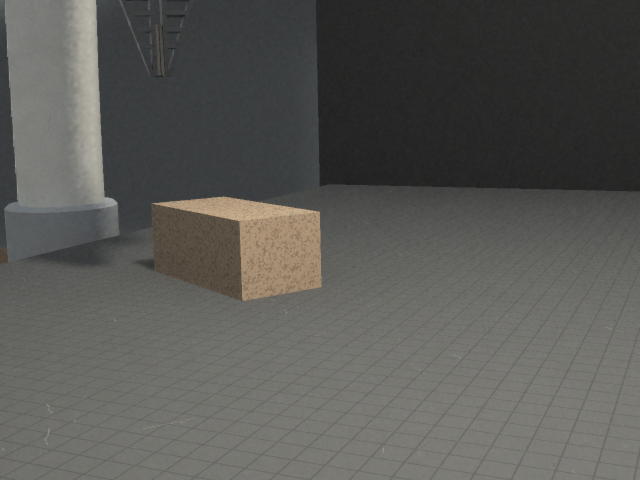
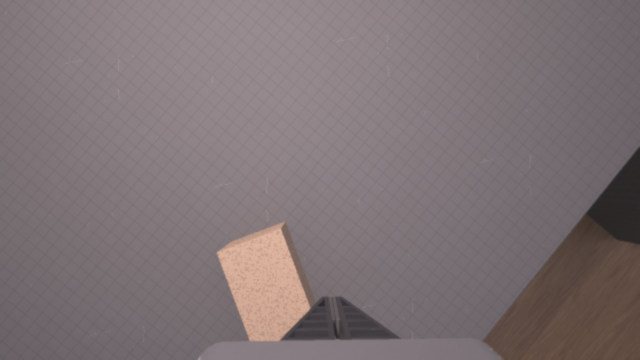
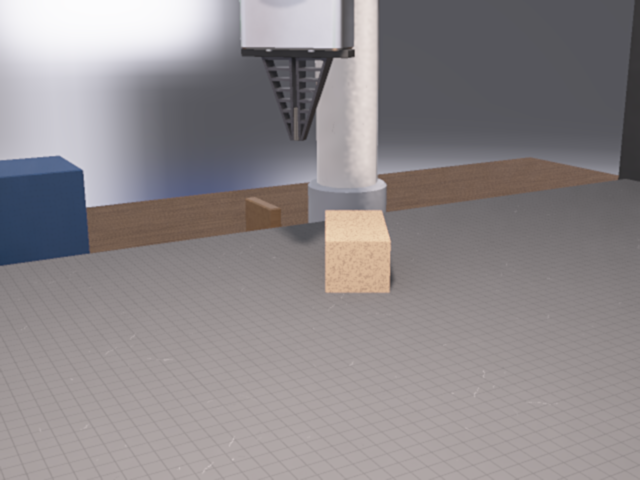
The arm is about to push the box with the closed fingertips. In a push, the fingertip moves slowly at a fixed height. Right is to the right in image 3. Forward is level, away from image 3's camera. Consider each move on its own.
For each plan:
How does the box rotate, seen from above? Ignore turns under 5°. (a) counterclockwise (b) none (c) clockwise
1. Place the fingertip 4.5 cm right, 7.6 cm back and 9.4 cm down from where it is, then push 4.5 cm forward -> b
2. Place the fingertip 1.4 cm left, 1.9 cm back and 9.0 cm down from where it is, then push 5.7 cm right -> a
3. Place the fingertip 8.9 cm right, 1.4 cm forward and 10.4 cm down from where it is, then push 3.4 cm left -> b
